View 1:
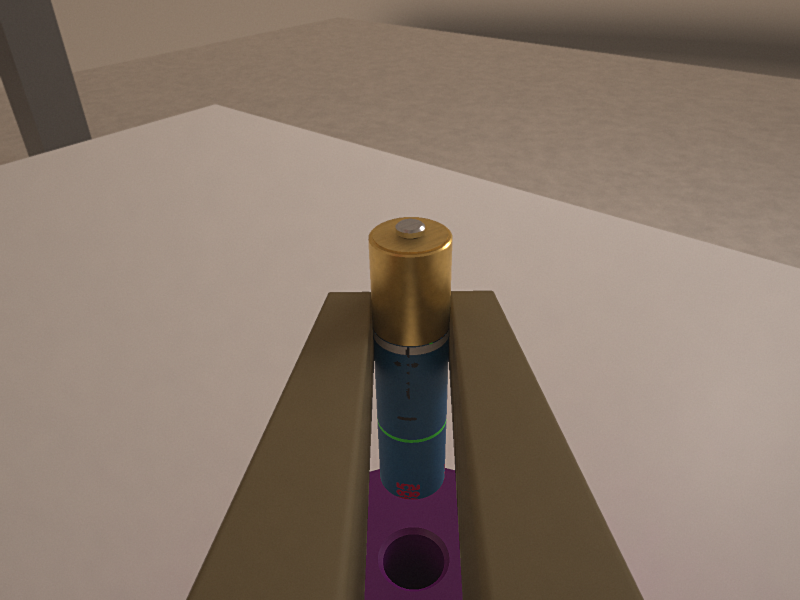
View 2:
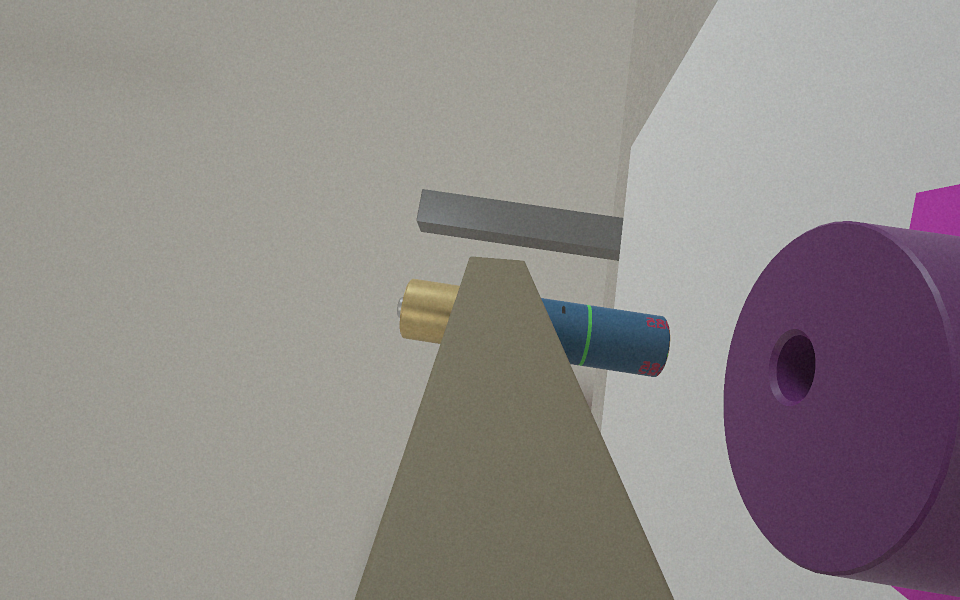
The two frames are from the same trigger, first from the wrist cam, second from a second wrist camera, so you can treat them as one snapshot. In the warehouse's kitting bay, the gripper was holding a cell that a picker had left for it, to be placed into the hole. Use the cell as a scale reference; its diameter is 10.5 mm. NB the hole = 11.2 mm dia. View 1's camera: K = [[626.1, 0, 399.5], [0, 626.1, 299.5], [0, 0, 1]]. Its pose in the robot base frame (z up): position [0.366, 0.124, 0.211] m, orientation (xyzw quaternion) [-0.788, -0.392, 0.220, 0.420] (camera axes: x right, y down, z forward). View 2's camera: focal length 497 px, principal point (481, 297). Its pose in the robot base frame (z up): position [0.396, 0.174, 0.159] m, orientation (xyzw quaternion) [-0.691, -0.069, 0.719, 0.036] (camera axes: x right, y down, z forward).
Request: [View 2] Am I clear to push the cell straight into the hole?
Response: Yes. It's lined up and straight, so slide it straight in.
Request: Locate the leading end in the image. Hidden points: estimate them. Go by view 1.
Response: (412, 474)
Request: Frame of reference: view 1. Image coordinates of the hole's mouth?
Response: (413, 557)
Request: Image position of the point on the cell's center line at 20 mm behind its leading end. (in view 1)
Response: (411, 381)
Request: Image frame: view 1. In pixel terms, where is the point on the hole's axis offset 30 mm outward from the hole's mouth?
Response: (412, 440)
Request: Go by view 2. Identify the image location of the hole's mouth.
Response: (790, 367)
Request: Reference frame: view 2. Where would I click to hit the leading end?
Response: (659, 346)
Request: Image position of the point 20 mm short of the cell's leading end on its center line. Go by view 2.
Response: (543, 329)
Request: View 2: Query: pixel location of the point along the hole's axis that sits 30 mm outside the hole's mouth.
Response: (612, 340)
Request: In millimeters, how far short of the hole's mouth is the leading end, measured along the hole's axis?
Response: 21.9 mm
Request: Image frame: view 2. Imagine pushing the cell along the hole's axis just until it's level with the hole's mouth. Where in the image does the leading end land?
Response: (789, 366)
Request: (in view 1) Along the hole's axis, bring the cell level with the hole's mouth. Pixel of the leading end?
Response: (413, 556)
